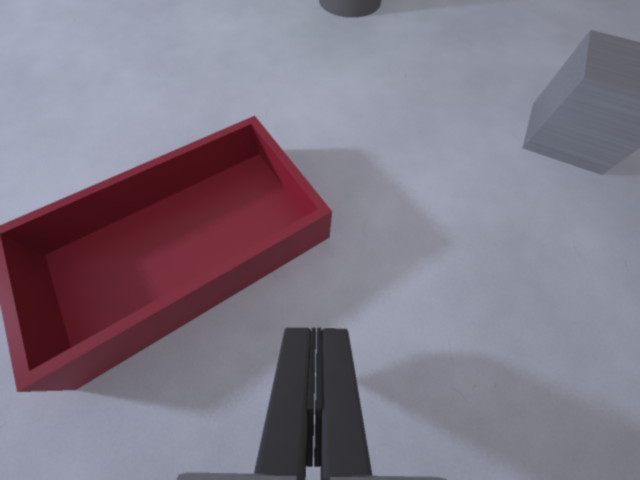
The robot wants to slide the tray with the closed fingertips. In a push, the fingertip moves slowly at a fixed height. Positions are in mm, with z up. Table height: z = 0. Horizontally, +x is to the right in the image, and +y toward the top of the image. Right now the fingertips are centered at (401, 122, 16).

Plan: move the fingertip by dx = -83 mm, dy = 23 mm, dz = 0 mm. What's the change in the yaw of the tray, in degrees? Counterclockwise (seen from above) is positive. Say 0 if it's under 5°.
-29

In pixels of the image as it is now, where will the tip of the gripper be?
(92, 284)

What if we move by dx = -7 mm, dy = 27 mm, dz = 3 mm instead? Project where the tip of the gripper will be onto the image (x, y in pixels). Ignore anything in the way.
(298, 271)

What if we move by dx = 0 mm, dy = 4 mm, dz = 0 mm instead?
(316, 336)

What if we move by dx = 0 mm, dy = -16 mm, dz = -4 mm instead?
(315, 401)

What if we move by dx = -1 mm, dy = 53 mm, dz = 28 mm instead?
(314, 173)

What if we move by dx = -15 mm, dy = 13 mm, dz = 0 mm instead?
(275, 311)
